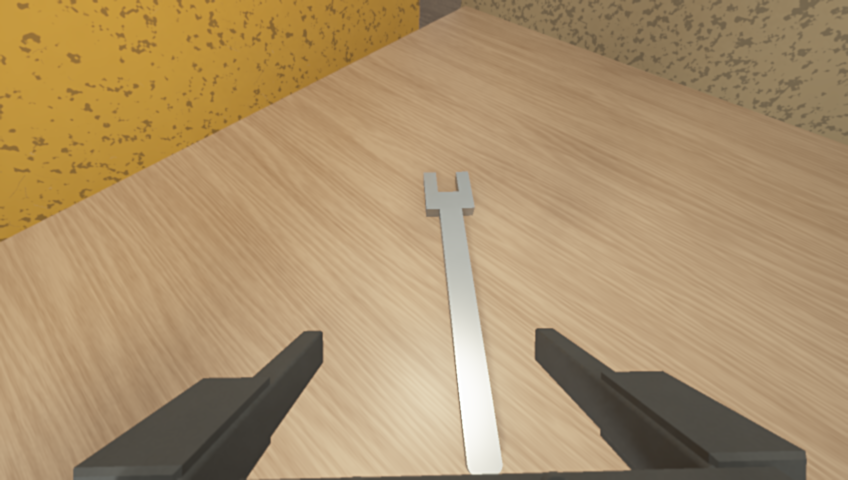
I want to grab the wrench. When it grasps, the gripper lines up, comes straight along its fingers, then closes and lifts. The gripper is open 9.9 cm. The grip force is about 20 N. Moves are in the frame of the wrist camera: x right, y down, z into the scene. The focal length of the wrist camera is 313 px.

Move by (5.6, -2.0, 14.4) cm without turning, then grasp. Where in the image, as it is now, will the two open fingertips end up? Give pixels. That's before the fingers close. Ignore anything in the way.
(434, 271) and (540, 271)

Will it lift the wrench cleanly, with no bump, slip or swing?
Yes.
